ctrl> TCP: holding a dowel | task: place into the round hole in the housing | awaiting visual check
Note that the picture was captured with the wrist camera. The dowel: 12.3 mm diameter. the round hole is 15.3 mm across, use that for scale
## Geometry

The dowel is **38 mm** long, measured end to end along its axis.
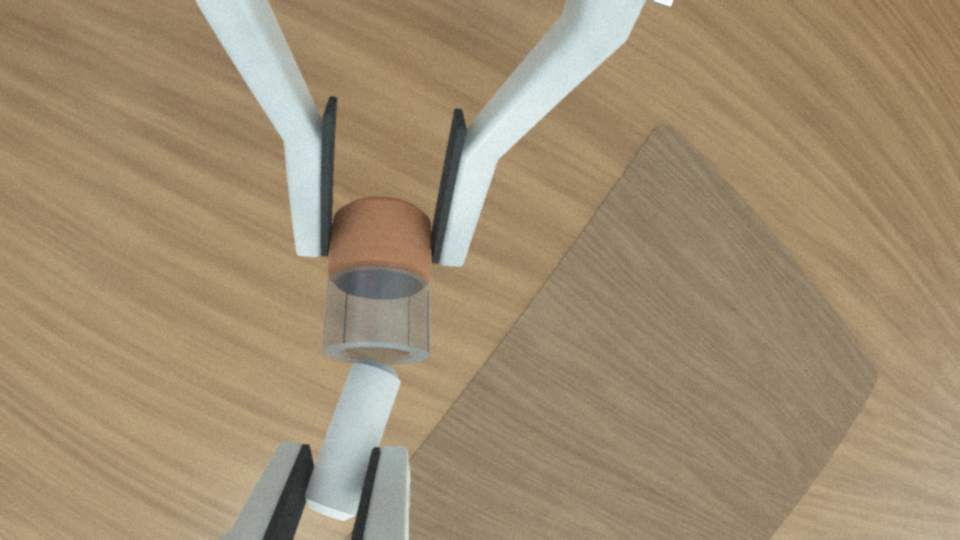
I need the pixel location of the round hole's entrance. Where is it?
[375, 354]

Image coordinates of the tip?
[379, 366]

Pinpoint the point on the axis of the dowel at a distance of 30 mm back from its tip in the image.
[337, 483]

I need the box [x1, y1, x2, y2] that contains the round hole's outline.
[342, 347, 408, 361]

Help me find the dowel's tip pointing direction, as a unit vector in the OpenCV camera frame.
[0.27, -0.84, 0.48]

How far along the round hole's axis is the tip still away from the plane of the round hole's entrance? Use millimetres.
1.5 mm

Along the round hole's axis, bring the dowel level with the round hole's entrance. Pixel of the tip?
[379, 360]

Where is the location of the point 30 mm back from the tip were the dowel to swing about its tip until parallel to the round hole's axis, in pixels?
[378, 490]

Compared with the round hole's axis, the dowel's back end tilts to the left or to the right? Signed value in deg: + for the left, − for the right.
18

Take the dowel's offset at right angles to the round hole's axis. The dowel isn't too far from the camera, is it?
Yes, it is.

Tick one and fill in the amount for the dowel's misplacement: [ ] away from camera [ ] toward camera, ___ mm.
Away from camera, 6.6 mm

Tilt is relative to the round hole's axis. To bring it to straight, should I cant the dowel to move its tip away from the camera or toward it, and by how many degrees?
Tip toward the camera, 4°
